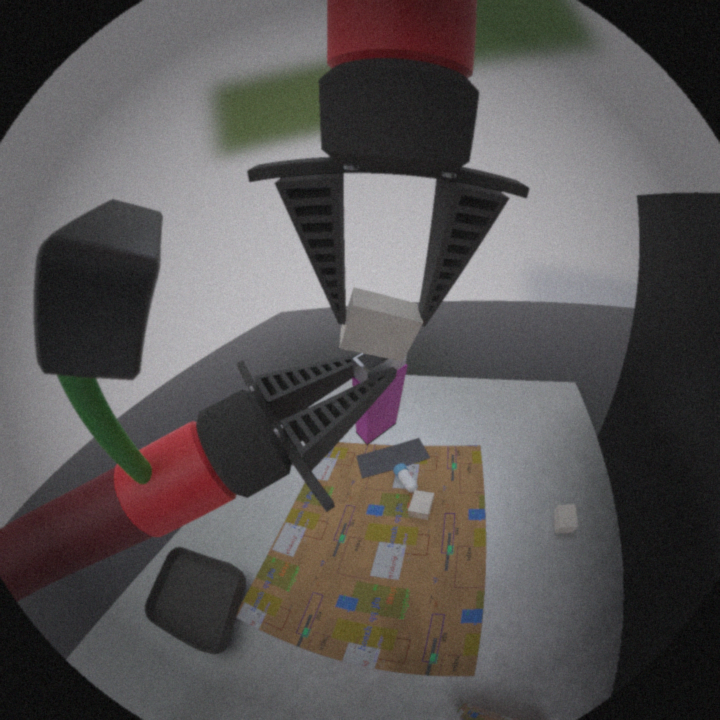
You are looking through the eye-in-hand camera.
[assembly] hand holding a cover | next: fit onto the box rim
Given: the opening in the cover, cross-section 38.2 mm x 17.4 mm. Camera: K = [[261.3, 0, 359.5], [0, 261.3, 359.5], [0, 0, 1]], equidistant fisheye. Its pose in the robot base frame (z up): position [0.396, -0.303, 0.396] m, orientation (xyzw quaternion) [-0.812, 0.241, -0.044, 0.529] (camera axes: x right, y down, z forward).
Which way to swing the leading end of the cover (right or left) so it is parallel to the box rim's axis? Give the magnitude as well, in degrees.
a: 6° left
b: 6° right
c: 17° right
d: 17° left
c
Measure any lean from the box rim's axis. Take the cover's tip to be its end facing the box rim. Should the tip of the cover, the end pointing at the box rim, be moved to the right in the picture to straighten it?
Yes
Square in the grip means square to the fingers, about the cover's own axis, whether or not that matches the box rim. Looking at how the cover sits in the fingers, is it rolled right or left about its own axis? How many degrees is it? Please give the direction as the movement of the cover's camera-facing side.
Right, 1°
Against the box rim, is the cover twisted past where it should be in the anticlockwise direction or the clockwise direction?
clockwise
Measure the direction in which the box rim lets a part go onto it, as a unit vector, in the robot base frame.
[0.04, 0.41, -0.91]
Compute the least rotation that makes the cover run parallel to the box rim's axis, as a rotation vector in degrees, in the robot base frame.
[-4, -16, -7]
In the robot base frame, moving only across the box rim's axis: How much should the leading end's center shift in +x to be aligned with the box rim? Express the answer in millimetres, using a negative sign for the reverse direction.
7
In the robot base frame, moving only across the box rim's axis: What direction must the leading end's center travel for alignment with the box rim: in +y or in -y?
-y
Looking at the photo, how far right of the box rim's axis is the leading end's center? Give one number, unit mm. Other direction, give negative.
-7
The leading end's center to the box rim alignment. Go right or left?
Right
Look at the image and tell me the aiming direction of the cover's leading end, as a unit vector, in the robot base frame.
[-0.26, 0.46, -0.85]
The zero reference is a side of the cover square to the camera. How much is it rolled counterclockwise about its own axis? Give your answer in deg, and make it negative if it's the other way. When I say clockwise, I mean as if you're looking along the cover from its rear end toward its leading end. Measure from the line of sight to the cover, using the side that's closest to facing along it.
17
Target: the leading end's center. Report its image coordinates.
(371, 344)
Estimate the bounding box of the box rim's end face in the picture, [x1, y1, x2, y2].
[352, 334, 408, 372]
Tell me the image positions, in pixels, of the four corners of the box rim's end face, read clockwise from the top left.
(352, 358), (392, 334), (408, 347), (367, 372)
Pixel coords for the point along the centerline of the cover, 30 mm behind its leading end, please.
(386, 307)
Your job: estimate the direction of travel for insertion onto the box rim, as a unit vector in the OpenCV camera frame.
[0.02, 0.66, 0.75]
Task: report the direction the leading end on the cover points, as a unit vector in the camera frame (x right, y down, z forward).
[-0.27, 0.69, 0.67]
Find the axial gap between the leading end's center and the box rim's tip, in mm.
10 mm
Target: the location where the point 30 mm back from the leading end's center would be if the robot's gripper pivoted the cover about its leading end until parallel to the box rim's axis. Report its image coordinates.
(371, 308)
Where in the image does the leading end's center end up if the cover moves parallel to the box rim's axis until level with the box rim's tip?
(371, 355)
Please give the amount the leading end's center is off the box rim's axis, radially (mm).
7 mm
